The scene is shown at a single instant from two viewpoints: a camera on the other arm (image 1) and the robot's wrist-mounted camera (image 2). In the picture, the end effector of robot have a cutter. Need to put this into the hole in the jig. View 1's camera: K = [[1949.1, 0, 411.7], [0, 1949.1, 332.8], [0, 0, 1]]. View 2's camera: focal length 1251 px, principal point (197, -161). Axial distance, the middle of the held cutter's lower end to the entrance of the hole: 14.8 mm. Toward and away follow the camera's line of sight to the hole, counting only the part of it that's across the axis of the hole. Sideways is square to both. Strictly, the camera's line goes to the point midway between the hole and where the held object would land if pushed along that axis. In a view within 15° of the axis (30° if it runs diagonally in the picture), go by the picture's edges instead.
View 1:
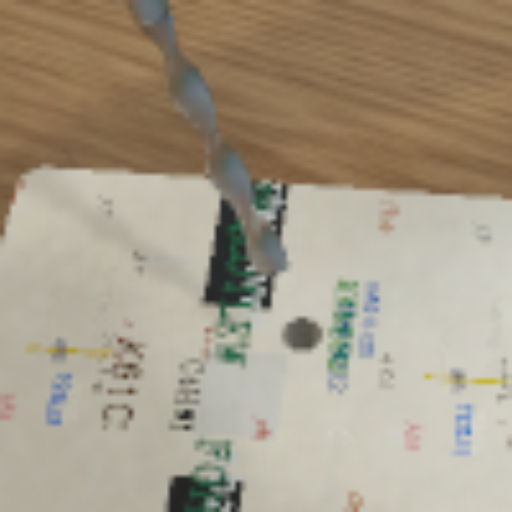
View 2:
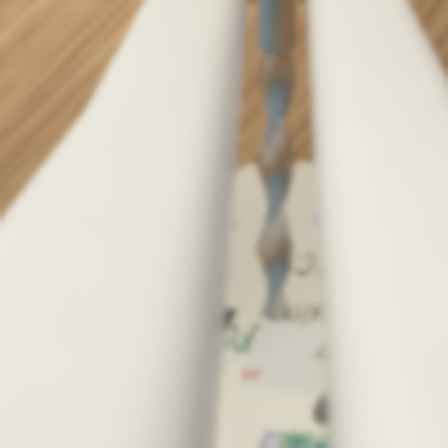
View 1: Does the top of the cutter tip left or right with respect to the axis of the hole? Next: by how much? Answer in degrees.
left, 19 deg
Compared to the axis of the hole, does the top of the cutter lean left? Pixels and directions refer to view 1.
yes
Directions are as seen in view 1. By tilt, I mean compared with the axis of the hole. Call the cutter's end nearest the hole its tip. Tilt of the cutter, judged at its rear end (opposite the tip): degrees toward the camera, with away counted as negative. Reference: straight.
-25°
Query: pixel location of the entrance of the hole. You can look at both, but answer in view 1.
(302, 334)
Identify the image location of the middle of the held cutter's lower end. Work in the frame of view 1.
(274, 270)
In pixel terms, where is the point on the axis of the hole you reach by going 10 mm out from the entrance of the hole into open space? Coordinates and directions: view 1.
(299, 287)
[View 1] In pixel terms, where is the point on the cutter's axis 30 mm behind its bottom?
(172, 56)
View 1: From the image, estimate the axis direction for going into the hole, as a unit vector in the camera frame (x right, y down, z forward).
[-0.01, 0.58, 0.81]
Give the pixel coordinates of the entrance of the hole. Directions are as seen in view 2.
(330, 407)
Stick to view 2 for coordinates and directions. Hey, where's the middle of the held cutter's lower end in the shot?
(274, 310)
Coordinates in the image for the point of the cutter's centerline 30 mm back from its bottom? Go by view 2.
(276, 86)
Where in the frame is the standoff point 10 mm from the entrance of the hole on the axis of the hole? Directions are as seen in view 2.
(292, 355)
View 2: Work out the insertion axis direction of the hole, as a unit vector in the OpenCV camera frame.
[0.51, 0.79, 0.35]
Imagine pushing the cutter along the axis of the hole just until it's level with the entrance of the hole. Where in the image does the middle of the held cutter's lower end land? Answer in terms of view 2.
(330, 386)
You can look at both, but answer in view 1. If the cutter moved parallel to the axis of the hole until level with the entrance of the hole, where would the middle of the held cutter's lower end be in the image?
(279, 340)
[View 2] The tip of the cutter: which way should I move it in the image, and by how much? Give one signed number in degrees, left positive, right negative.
-31°
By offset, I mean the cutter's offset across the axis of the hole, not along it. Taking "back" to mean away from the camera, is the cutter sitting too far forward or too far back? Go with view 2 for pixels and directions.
too far back
